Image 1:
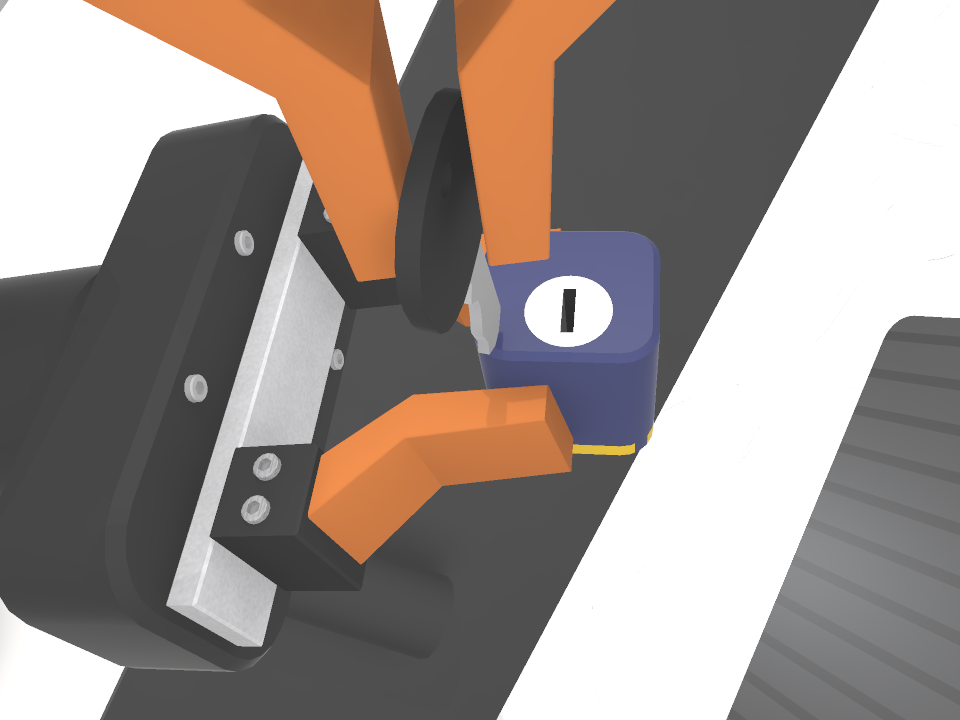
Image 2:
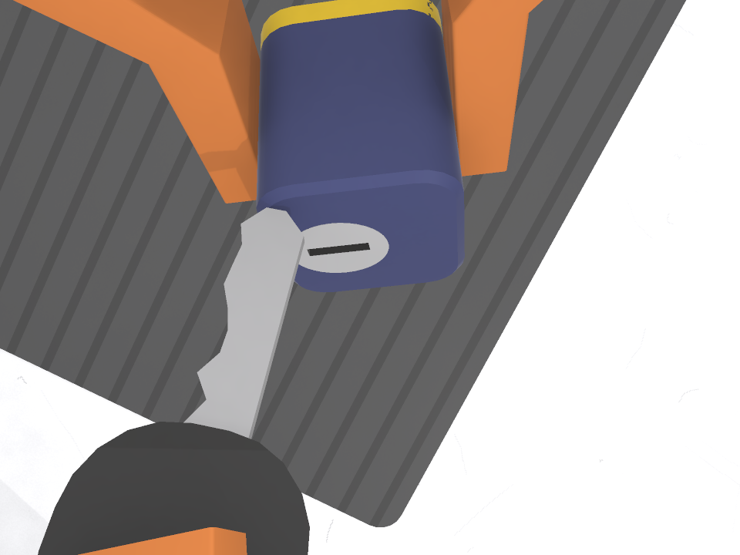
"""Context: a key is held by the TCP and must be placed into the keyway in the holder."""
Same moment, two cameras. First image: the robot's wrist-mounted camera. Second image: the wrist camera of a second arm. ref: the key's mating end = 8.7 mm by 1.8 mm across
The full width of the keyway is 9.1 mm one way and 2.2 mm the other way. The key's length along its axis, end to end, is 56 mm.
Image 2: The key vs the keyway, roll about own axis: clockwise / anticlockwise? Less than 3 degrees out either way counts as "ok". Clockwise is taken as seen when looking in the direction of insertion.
clockwise
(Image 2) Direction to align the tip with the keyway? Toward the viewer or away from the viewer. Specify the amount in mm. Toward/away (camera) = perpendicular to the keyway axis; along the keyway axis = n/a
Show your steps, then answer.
Image 2: tip at (277, 212), keyway at (338, 249)
Image 1: tip at (491, 337), keyway at (568, 310)
Let g be the gap along the axis, d the offset away from image 2's camera, and s the offset to the right in image 2
s ≈ -8.4 mm
In image 2 it looks -5.1 mm out along the axis: 0.87 g + 0.49 d + 0.02 s = -5.1
In image 1 it looks -12.9 mm across the axis (right is positive): 0.95 d + 0.31 s = -12.9
Solving: g = 0.4 mm, d = -10.8 mm
=> 10.8 mm away
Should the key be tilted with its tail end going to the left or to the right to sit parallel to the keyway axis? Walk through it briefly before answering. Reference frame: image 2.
Tip at (277, 212)
30 mm back along its center line: (210, 438)
If it were straight, that would be at (274, 440)
The difference has a component of 66.0 px to the left
At about 9.01 px/mm, that's 66.0 / 9.01 = 7.3 mm
Its tail end leans asin(7.3 / 30) = 14° that way, so its tip points to the right
=> right
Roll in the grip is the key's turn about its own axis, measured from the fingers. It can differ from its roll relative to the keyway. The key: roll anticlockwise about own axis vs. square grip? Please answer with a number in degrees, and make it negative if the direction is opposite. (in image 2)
-18
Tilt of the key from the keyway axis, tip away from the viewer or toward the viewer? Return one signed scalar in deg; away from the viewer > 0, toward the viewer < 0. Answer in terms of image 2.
-4
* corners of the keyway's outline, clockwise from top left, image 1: (563, 288), (576, 289), (573, 332), (560, 332)
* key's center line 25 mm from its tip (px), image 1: (468, 275)
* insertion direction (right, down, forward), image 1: [0.12, 0.55, 0.83]
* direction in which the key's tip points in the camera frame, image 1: [0.13, 0.32, 0.94]
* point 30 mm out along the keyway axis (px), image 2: (346, 455)
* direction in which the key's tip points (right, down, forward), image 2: [0.20, -0.89, 0.41]
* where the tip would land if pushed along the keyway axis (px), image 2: (277, 209)
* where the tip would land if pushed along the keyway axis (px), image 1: (492, 339)
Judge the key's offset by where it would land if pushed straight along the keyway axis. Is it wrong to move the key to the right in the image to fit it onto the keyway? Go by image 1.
No
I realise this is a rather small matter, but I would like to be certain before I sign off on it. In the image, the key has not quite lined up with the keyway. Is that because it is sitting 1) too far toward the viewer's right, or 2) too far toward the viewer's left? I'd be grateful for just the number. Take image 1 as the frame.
2
